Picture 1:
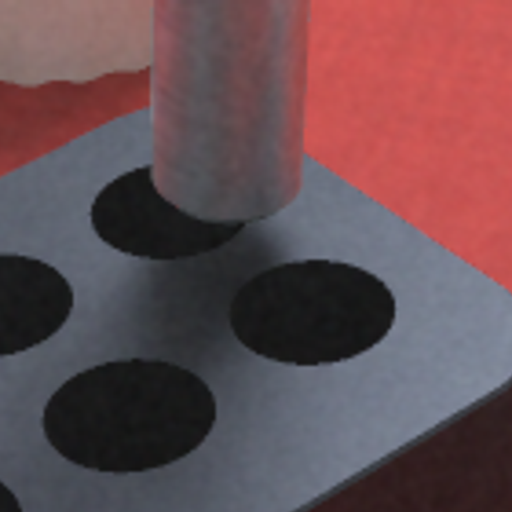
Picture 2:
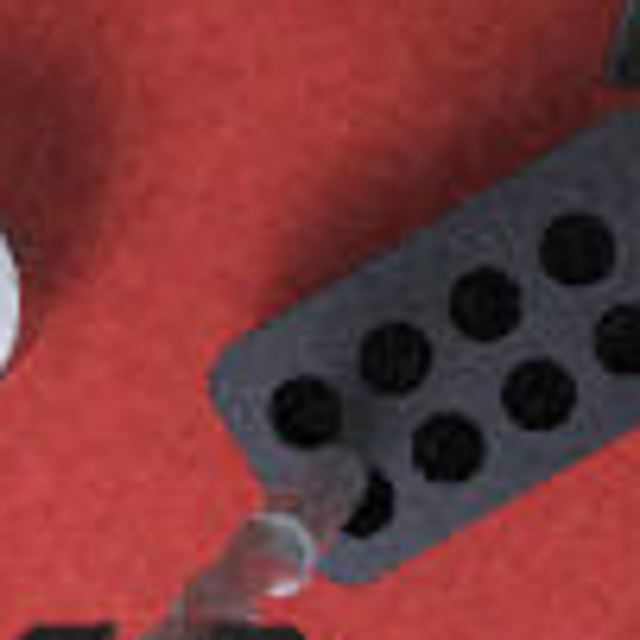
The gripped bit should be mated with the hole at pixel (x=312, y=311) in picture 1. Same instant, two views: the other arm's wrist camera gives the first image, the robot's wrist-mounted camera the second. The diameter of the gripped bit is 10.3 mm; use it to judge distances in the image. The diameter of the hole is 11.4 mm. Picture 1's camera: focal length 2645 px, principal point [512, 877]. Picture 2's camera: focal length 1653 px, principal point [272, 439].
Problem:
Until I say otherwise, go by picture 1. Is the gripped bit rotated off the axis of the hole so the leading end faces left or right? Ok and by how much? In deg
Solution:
6.7 degrees left

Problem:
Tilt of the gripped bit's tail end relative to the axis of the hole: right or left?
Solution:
Right

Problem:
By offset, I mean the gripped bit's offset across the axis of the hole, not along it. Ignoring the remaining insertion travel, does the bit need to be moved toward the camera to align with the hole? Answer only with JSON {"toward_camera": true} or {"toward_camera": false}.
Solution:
{"toward_camera": true}

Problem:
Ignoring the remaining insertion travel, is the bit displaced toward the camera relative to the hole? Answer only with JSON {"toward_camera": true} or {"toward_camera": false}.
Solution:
{"toward_camera": false}
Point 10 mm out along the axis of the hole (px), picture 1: [302, 188]
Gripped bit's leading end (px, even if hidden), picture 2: [333, 478]
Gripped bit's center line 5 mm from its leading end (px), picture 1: [228, 126]
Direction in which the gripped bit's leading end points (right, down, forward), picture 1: [-0.10, 0.69, 0.72]
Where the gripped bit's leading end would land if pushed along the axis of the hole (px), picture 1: [231, 236]
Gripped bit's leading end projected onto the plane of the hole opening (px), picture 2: [334, 474]
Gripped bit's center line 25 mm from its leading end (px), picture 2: [306, 511]

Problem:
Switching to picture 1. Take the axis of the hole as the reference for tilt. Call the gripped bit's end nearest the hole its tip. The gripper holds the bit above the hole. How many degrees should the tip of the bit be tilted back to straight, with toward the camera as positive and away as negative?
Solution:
-3.5°
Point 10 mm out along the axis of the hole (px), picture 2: [303, 418]
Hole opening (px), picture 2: [305, 412]
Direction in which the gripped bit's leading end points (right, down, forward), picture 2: [0.18, -0.16, 0.97]

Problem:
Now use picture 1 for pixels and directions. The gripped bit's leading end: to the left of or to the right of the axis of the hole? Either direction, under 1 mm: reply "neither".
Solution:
Left

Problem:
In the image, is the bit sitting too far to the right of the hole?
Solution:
No
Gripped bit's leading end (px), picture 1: [226, 191]
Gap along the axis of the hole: 4 mm

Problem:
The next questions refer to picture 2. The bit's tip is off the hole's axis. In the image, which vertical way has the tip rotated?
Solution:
Up

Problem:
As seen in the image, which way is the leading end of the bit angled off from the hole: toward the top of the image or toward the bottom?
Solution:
top
